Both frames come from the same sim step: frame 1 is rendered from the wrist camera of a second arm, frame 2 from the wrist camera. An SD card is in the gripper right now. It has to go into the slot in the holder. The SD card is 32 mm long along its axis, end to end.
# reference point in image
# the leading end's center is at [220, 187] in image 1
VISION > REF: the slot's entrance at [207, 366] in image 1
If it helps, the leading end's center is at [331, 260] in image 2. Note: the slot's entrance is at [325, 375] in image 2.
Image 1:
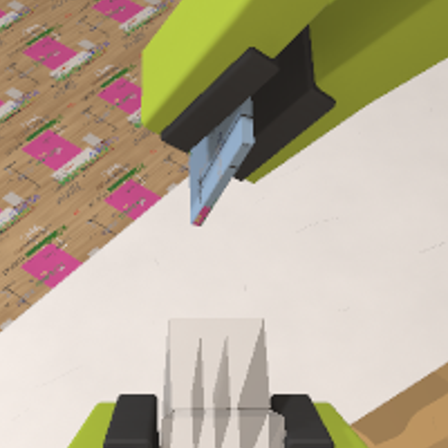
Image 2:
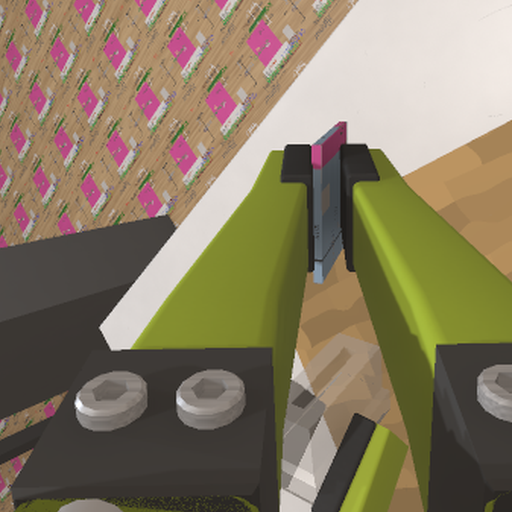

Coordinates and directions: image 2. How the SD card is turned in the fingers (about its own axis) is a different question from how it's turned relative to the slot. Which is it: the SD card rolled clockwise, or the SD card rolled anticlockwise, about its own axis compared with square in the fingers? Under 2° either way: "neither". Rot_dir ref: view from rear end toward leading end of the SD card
clockwise

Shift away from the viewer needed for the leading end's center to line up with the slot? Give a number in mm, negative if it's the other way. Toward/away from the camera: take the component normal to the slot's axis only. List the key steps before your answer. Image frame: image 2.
Image 2: leading end at [331, 260], slot at [325, 375]
Image 1: leading end at [220, 187], slot at [207, 366]
Let g be the gap along the axis, d the offset away from image 2's camera, and s the offset to the right in image 2
s ≈ 3.7 mm
In image 2 it looks 26.0 mm out along the axis: 0.78 g + 0.63 d - 0.01 s = 26.0
In image 1 it looks 31.6 mm out along the axis: 0.92 g - 0.3 d - 0.25 s = 31.6
Solving: g = 34.8 mm, d = -1.7 mm
=> +1.7

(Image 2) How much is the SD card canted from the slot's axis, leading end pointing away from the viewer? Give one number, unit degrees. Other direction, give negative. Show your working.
If it were straight, the SD card would be seen about 61° from end-on
It's seen about 64° from end-on
Its rear end leans 64 - 61 = 3° away from the viewer, so its leading end points toward the viewer
=> -3

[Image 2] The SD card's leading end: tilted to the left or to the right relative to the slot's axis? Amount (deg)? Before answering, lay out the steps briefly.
Leading end at [331, 260]
30 mm back along its center line: [330, 140]
If it were straight, that would be at [322, 142]
The difference has a component of 8.1 px to the right
At about 4.42 px/mm, that's 8.1 / 4.42 = 1.8 mm
Its rear end leans asin(1.8 / 30) = 3° that way, so its leading end points to the left
=> left, 3°

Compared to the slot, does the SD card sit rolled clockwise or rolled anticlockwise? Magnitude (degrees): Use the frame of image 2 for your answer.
anticlockwise, 18°

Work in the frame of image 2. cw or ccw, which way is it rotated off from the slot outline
ccw
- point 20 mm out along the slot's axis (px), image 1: [202, 258]
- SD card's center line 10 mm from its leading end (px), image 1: [218, 142]
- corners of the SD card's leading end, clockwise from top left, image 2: [339, 240], [347, 241], [322, 284], [313, 283]
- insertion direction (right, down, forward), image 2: [0.08, 0.94, 0.33]
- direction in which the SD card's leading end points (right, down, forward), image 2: [0.02, 0.96, 0.29]
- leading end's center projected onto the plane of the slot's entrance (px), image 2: [340, 378]
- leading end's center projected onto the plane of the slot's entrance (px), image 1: [230, 368]

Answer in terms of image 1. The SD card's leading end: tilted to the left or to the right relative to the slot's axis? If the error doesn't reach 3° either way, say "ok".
ok
